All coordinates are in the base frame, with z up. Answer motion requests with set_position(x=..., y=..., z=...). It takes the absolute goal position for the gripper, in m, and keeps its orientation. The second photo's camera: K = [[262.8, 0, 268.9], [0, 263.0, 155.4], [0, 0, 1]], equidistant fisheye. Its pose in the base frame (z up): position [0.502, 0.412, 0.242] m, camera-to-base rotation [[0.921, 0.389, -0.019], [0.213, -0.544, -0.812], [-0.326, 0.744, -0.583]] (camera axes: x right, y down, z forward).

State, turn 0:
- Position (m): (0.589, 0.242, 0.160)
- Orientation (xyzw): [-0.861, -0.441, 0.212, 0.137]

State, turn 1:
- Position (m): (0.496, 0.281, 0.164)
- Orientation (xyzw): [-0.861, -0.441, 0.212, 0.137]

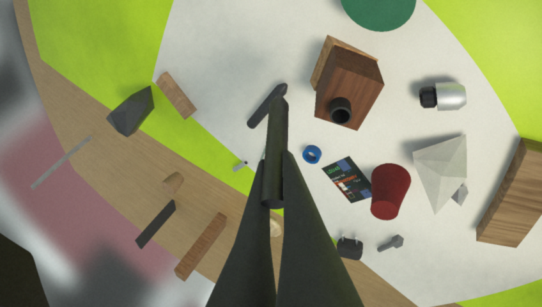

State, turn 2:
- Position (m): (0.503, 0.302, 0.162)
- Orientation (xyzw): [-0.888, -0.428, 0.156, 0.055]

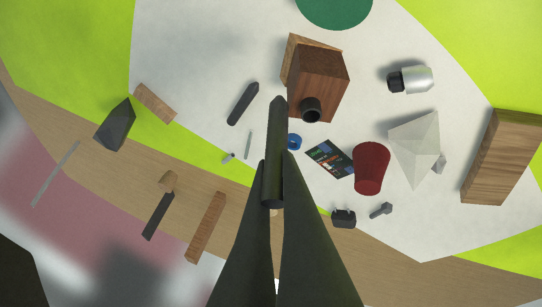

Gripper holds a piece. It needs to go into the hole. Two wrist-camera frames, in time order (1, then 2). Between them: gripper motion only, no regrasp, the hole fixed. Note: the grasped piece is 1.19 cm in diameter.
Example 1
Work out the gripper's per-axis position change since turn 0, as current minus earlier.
(-0.086, 0.060, 0.002)
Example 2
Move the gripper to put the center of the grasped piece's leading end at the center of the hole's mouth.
set_position(x=0.528, y=0.281, z=0.144)
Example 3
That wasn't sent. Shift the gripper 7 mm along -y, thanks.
set_position(x=0.503, y=0.295, z=0.162)
